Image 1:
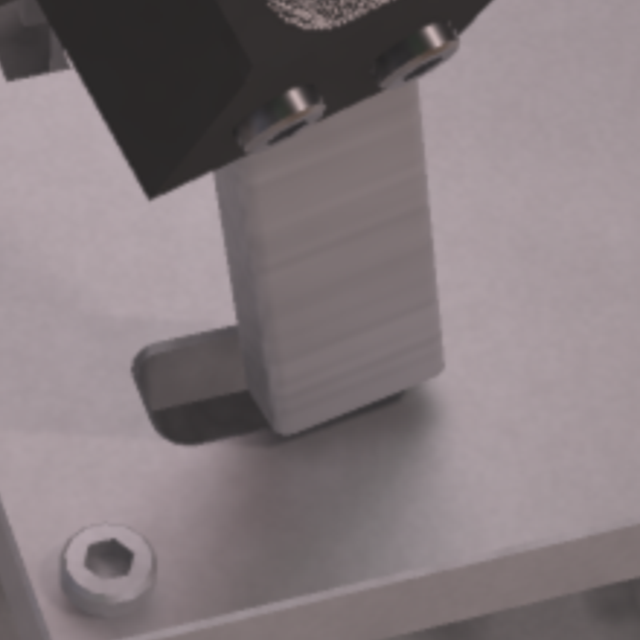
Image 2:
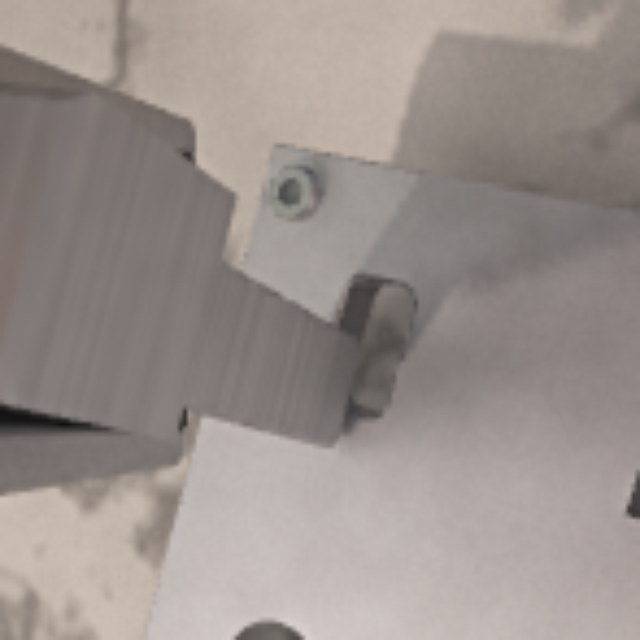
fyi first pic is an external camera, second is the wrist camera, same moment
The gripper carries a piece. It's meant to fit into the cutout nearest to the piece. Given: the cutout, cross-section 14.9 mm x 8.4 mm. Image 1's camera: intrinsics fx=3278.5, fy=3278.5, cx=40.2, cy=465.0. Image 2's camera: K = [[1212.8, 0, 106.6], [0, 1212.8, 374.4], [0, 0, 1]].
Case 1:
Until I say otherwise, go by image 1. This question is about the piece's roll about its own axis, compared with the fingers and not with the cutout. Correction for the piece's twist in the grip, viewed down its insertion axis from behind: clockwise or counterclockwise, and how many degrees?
Counterclockwise 11°
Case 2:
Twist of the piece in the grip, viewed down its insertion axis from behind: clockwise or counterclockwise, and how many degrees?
Clockwise 11°
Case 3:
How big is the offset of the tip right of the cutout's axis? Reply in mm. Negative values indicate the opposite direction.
+6.6
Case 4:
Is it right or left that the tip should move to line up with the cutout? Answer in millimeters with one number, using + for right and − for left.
-6.6
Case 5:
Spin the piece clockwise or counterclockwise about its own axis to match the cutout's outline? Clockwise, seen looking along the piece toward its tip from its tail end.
Clockwise
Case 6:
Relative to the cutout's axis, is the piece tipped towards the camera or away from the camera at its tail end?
Away
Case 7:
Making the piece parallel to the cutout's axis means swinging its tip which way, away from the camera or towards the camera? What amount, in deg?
4° away
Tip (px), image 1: [345, 378]
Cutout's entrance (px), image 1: [250, 376]
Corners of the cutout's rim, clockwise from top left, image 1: [131, 354], [329, 310], [369, 399], [168, 445]
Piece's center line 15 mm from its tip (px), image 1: [326, 223]
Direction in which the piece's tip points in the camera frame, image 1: [0.15, 0.67, 0.73]
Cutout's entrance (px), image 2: [365, 346]
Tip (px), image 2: [323, 389]
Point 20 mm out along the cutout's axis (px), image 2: [272, 333]
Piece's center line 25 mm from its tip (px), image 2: [241, 355]
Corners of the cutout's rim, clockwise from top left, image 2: [350, 273], [416, 290], [380, 420], [315, 398]
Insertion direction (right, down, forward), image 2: [0.63, 0.05, 0.78]
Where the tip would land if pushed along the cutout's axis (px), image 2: [328, 389]
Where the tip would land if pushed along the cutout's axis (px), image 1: [343, 390]
